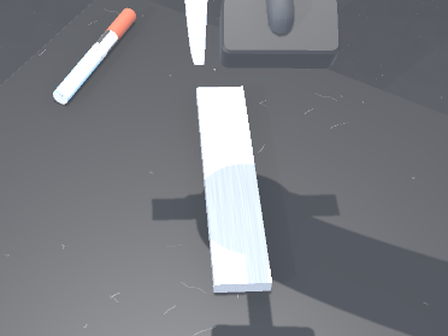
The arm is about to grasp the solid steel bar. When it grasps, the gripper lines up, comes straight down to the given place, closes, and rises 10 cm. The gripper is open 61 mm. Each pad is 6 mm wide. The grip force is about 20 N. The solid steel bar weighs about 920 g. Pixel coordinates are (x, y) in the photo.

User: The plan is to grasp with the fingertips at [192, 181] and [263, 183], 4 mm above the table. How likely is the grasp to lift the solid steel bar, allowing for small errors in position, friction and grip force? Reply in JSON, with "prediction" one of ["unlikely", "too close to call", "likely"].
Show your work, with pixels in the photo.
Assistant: Way in: clear.
The fingers overlap it by 8 mm from their tips.
Width at the pads: 44 mm
Once gripped, the pads press on it about 5° from head-on.
Weight: about 920 g
Center of mass: [229, 179], 3 mm horizontally from the middle of where it's gripped
The pads can hold that.
Answer: {"prediction": "likely"}
